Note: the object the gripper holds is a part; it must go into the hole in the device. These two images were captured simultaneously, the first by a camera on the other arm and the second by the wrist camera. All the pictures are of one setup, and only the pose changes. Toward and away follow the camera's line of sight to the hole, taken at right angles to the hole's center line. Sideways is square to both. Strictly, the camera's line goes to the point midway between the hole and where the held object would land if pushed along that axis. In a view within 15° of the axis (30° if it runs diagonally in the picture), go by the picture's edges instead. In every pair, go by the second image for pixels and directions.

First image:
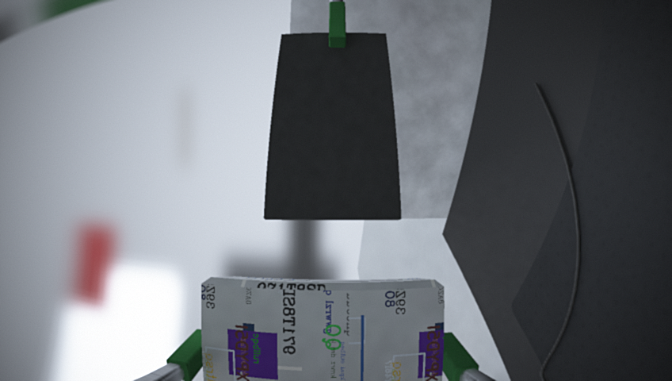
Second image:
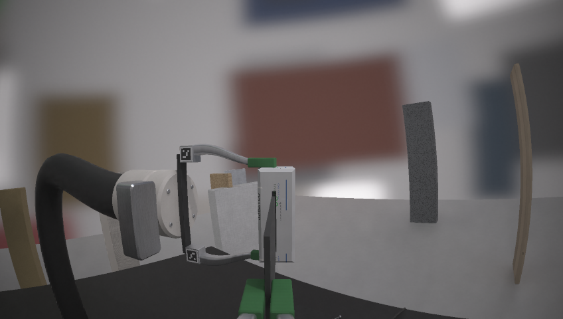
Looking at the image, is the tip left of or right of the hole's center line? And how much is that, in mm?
0.0 mm
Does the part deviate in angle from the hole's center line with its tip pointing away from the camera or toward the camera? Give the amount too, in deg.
0°

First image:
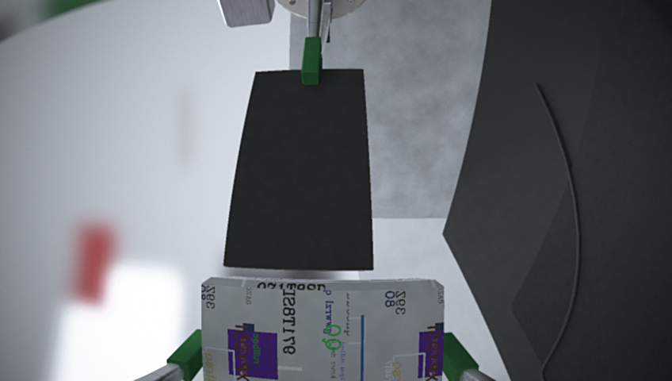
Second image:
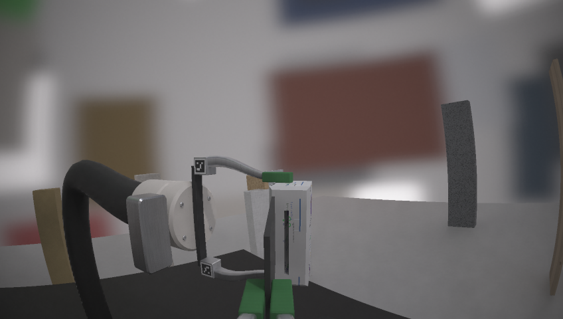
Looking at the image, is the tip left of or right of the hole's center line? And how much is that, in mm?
left, 13.2 mm

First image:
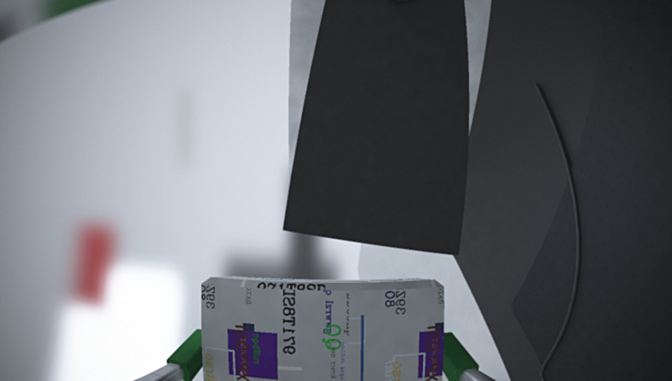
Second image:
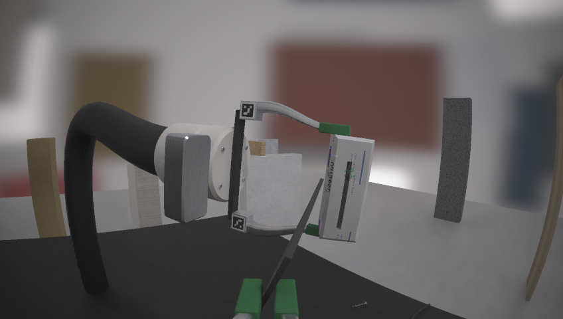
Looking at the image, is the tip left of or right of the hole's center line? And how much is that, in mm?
left, 28.2 mm
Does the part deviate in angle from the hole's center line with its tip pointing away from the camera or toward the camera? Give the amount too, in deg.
toward, 5°

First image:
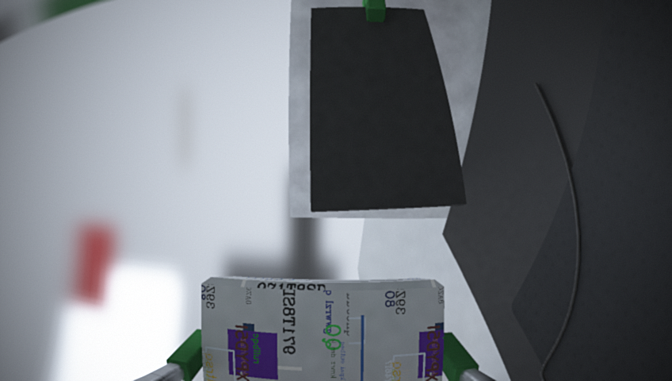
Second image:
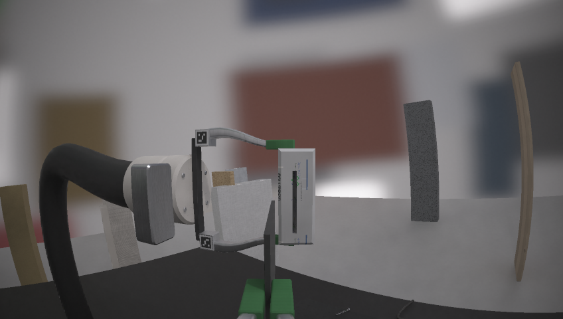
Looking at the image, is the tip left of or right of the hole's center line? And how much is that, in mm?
left, 16.8 mm
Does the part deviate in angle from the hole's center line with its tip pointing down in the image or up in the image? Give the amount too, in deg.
down, 2°

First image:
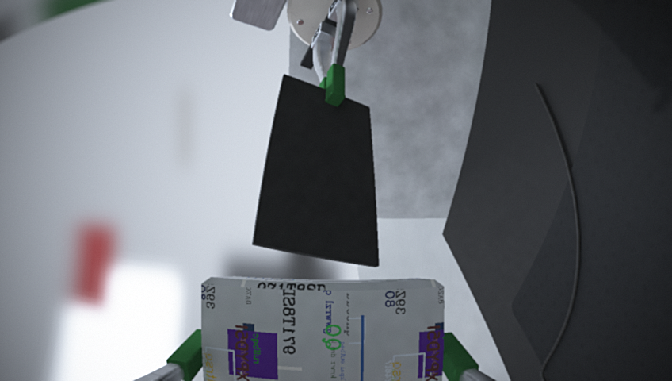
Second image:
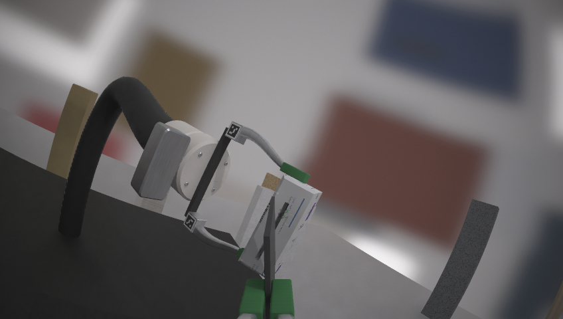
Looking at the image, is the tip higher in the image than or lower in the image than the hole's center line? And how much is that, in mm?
higher, 0.3 mm
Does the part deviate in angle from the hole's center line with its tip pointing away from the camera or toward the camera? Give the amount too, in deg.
away, 8°
